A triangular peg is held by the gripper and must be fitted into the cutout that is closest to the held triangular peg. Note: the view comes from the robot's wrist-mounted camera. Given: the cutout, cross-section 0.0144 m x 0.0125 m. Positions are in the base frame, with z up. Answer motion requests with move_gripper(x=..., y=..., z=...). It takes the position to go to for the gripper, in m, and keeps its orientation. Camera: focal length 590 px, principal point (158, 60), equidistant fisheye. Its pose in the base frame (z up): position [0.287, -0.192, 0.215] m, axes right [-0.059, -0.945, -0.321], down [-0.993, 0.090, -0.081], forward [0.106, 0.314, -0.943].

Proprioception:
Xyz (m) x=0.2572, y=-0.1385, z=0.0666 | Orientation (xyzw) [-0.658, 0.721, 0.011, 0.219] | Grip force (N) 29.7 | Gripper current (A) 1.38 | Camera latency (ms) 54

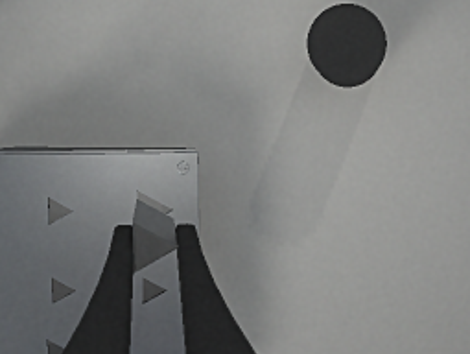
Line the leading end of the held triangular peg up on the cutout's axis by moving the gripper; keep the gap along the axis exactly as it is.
move_gripper(x=0.2573, y=-0.1384, z=0.0666)

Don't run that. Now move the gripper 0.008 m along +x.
move_gripper(x=0.2652, y=-0.1385, z=0.0666)
